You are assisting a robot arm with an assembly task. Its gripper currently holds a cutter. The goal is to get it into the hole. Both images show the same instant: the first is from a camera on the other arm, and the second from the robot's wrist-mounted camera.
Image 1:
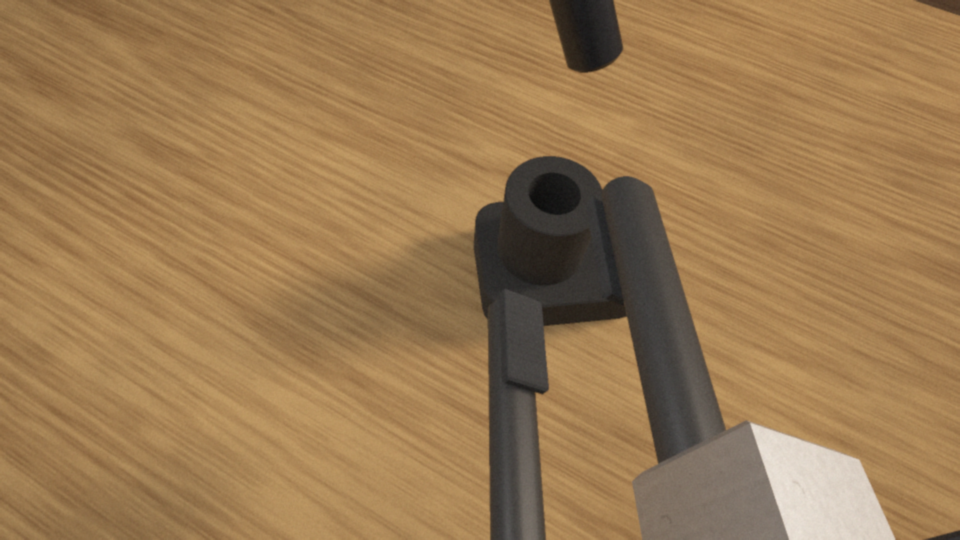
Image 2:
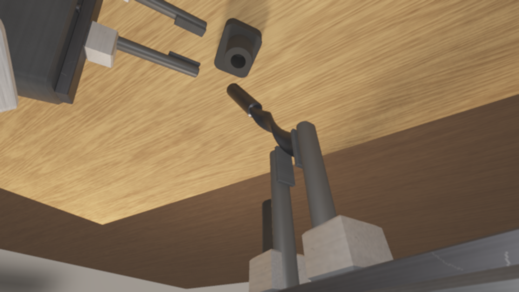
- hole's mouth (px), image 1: (554, 193)
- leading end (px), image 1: (595, 61)
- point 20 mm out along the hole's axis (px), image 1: (567, 143)
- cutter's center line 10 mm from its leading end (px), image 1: (584, 13)
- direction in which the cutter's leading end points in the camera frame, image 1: [0.35, 0.71, 0.61]
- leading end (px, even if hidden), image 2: (232, 89)
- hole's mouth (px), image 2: (238, 61)
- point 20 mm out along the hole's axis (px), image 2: (236, 72)
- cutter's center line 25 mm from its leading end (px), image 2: (245, 101)
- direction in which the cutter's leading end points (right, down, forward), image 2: [-0.47, -0.54, 0.70]
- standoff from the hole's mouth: 46.1 mm
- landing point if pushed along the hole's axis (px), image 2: (236, 61)
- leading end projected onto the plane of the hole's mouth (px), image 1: (558, 197)

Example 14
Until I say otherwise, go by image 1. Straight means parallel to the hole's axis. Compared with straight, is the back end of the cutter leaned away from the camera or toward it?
Away from the camera

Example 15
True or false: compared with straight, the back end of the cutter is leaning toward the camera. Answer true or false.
false

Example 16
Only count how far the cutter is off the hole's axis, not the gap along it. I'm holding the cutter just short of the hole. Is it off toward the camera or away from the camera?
It's off toward the camera.

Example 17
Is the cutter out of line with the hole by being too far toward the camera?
Yes

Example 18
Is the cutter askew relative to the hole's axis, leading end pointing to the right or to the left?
right

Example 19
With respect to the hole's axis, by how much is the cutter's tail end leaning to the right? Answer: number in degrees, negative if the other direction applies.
-28

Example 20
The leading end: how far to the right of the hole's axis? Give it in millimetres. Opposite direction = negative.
1.3

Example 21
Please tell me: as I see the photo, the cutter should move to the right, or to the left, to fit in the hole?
To the left

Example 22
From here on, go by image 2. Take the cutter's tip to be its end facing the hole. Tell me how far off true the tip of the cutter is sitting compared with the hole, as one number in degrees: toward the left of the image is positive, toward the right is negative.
25°
